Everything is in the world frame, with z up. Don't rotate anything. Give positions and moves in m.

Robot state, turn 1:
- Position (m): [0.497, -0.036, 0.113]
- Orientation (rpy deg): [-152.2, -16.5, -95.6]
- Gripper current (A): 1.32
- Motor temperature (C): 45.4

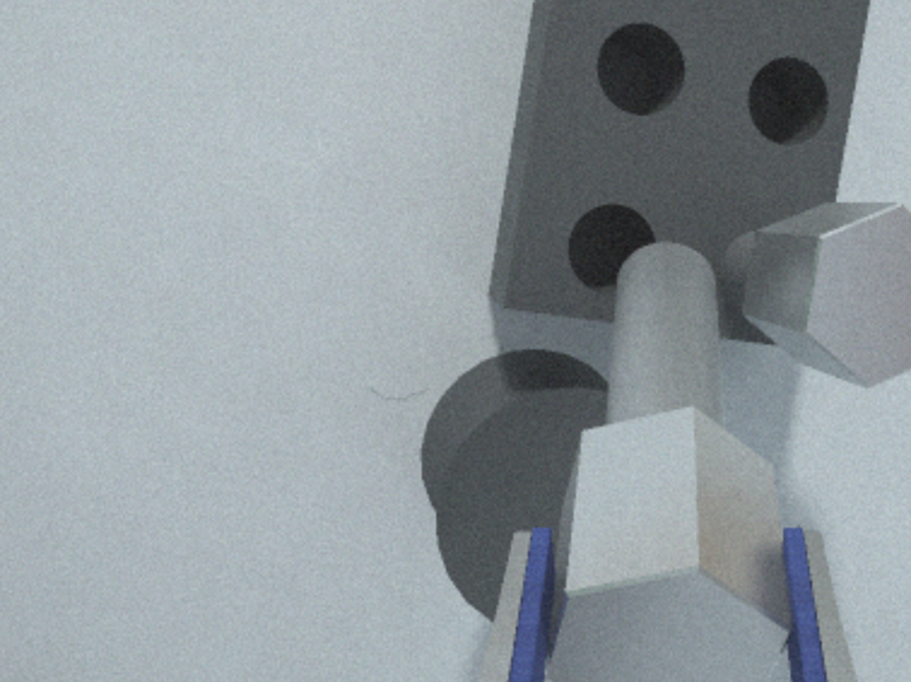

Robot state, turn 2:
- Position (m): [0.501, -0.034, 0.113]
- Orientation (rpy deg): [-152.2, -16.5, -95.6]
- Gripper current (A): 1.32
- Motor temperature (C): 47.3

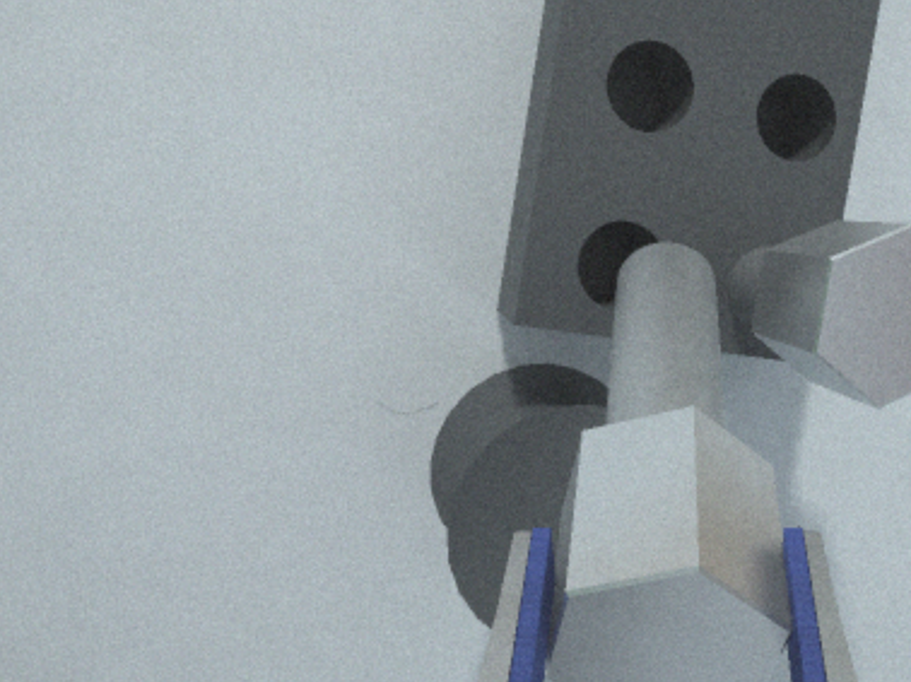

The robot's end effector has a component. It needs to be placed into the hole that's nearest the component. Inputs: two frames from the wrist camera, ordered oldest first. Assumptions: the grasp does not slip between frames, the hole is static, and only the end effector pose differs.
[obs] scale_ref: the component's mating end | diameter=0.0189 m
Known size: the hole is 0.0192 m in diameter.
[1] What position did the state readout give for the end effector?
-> [0.501, -0.034, 0.113]
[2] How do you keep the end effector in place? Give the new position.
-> [0.501, -0.034, 0.113]
